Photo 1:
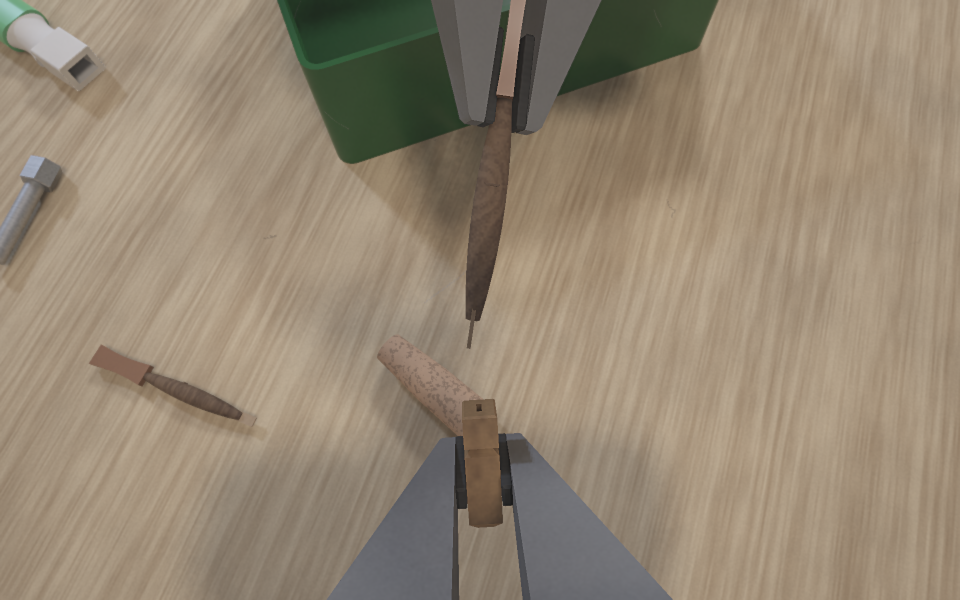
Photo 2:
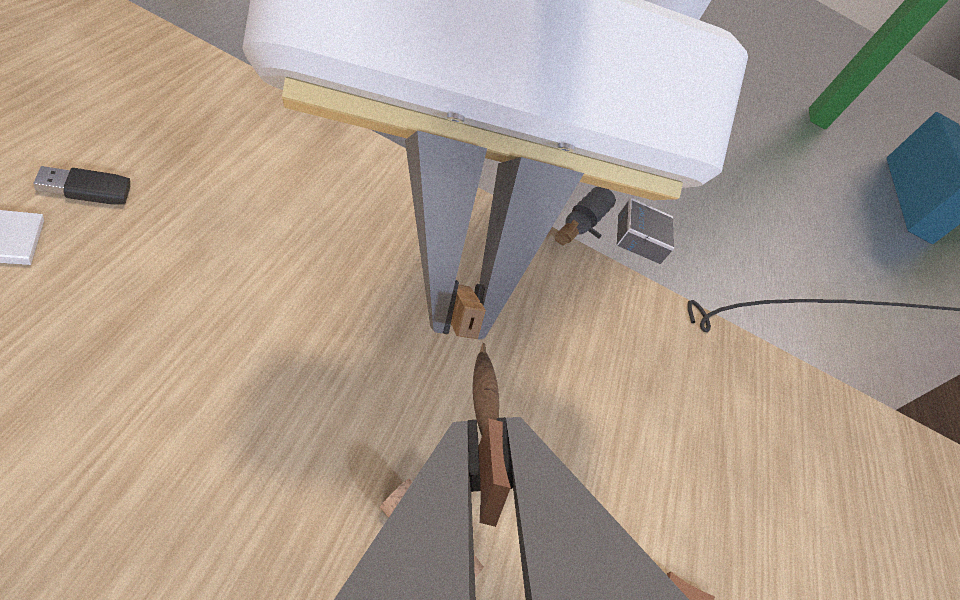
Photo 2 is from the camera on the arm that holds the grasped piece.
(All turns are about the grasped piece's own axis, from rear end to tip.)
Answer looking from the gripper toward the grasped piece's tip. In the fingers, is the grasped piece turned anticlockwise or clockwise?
Clockwise

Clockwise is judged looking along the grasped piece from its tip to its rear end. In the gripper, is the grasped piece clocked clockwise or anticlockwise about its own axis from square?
Anticlockwise

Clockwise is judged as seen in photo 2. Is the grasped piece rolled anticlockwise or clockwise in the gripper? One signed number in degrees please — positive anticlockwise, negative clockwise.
-21
